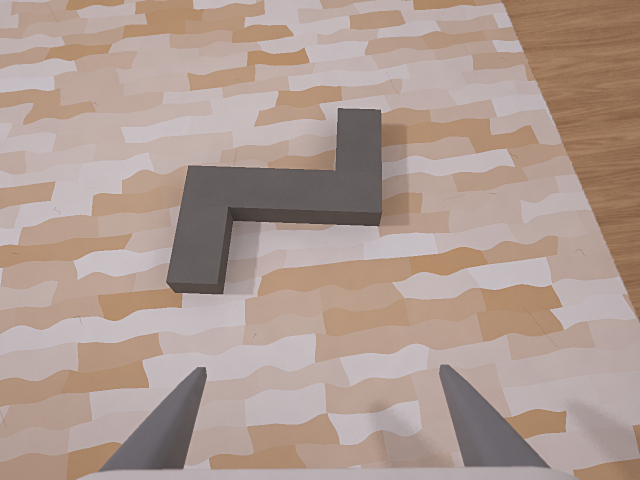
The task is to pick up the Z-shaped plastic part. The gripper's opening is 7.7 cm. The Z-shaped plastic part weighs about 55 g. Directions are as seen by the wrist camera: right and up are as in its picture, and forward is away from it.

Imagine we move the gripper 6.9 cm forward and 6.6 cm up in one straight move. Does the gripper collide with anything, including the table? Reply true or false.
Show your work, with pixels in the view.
Path of the gripper's tip: (322, 370) to (321, 192)
Height above the table: 5.9 cm to 2.4 cm
Nothing is in the way.
Answer: false
